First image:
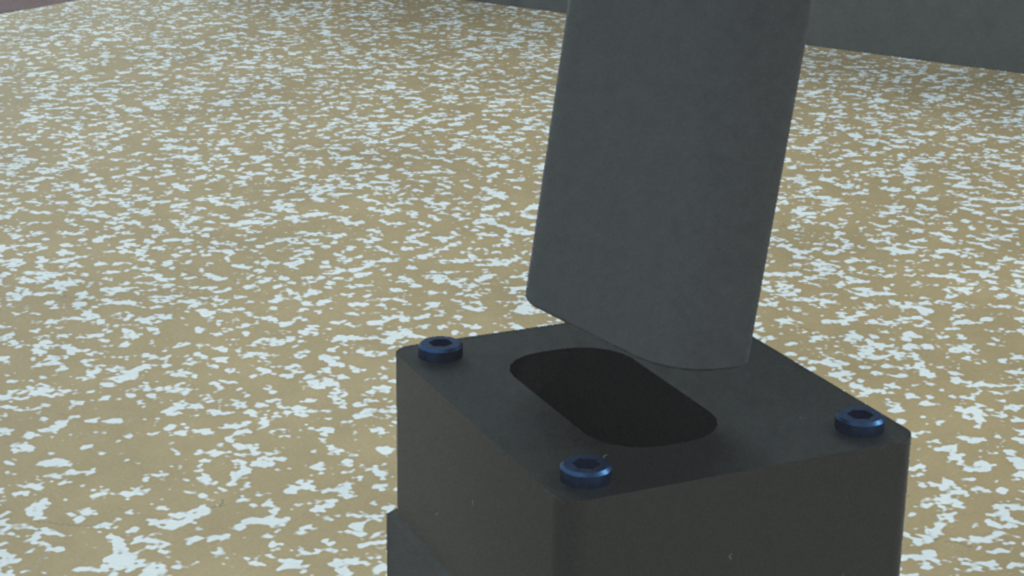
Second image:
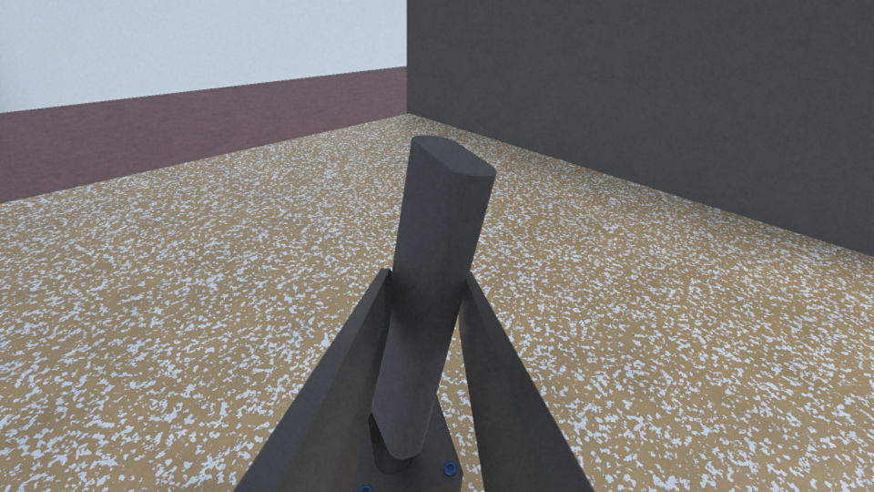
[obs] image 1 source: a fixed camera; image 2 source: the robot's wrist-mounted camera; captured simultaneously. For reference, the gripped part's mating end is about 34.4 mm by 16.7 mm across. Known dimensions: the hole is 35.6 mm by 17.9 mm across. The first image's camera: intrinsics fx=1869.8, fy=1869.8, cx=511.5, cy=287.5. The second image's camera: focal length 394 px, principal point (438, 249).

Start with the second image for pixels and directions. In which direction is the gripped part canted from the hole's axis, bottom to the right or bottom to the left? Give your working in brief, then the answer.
Bottom at (396, 425)
50 mm back along its center line: (411, 350)
If it were straight, that would be at (394, 353)
The difference has a component of 17.3 px to the right
At about 2.45 px/mm, that's 17.3 / 2.45 = 7.1 mm
Its top leans asin(7.1 / 50) = 8° that way, so its bottom points to the left
Final answer: Left
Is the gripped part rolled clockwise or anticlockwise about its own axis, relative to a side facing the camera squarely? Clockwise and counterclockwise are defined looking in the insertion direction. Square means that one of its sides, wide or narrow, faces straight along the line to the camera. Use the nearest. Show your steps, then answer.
Across its bottom, its midline runs from (380, 430) to (411, 420)
Square to the camera, that would run from (379, 422) to (412, 428)
So it's rolled about 33° anticlockwise
Final answer: Anticlockwise
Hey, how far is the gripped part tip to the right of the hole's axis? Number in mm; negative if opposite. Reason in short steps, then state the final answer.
Bottom at (396, 425), hole at (389, 437)
Gap along the axis ≈ 8.6 mm
Pushed straight in, it lands at (396, 435)
Its miss has a component of 6.4 px to the right
Scale that way ≈ 2.07 px/mm
Offset = 6.4 / 2.07 = 3.1 mm
Final answer: 3.1
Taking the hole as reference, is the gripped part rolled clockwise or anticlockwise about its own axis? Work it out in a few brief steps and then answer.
Across its bottom, its midline runs from (380, 430) to (411, 420)
Matched to the hole, that would run from (379, 427) to (412, 422)
So it's rolled about 11° anticlockwise
Final answer: Anticlockwise
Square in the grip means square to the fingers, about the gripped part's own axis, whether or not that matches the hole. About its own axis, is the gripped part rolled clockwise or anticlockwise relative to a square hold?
Anticlockwise
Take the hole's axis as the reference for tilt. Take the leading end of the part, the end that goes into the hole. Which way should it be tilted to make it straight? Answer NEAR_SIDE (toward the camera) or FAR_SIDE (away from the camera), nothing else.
FAR_SIDE
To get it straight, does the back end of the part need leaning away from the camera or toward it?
Toward the camera
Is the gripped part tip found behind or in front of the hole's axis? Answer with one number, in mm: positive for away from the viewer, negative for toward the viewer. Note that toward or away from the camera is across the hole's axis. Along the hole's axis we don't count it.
0.5
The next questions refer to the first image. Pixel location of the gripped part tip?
(633, 329)
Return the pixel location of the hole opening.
(609, 393)
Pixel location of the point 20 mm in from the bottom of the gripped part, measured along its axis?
(657, 179)
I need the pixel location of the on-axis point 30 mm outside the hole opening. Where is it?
(616, 171)
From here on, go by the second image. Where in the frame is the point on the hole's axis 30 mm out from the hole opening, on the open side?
(388, 398)
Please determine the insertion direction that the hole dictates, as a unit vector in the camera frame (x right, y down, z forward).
[-0.05, 0.83, 0.55]
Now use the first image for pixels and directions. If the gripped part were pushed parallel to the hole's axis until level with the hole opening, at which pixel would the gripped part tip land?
(631, 390)
